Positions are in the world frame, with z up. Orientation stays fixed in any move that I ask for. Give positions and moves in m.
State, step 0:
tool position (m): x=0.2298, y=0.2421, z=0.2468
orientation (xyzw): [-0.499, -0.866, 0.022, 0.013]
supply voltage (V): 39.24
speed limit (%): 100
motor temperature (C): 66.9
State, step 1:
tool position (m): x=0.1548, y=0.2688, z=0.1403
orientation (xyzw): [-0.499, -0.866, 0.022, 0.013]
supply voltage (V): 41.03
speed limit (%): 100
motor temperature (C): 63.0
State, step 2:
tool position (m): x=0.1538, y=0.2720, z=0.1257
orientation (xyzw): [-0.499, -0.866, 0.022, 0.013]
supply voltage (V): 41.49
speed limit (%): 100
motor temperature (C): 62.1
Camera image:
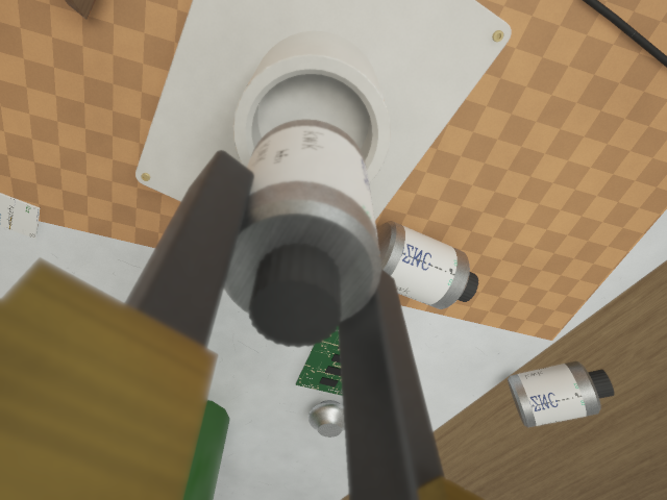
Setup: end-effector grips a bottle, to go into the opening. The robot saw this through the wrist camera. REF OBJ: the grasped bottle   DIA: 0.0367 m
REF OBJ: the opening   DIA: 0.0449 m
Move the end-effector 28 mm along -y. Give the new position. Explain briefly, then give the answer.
Now at x=0.1538, y=0.2720, z=0.1257
Move by x=0.0000, y=-0.0280, z=0.0000
x: 0.1538 + 0.0000 = 0.1538
y: 0.2720 - 0.0280 = 0.2440
z: 0.1257 + 0.0000 = 0.1257
Answer: x=0.1538, y=0.2440, z=0.1257

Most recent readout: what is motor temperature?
62.1 C

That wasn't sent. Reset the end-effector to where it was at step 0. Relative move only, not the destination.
x=0.0760, y=-0.0299, z=0.1211
